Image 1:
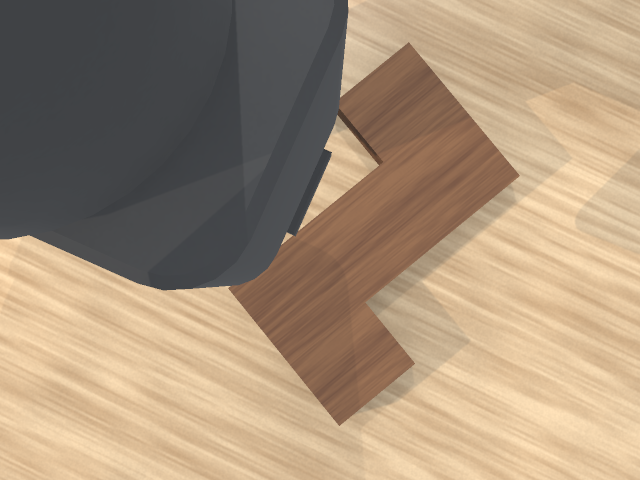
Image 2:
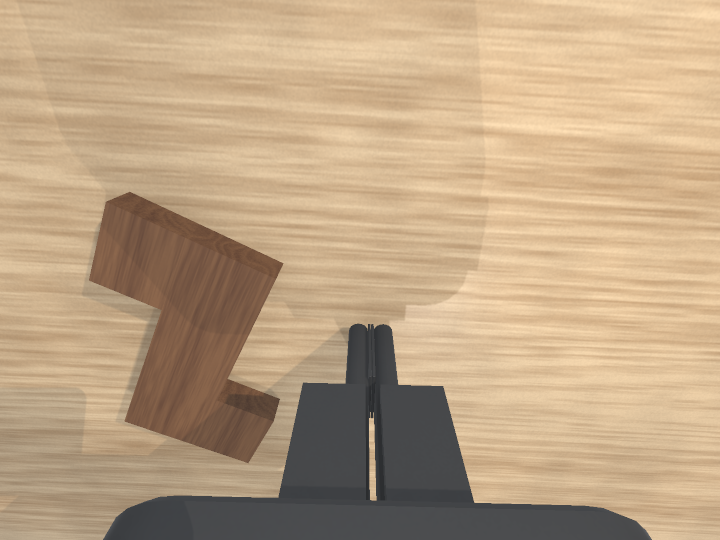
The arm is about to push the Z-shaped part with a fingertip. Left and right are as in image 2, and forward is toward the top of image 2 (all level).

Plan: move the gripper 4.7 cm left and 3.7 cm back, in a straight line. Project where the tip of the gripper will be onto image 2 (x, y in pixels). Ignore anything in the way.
[252, 414]

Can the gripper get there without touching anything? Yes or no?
No

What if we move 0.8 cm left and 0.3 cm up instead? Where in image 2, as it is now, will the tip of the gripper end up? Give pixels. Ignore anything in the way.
[348, 348]

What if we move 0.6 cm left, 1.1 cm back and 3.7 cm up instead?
[348, 457]
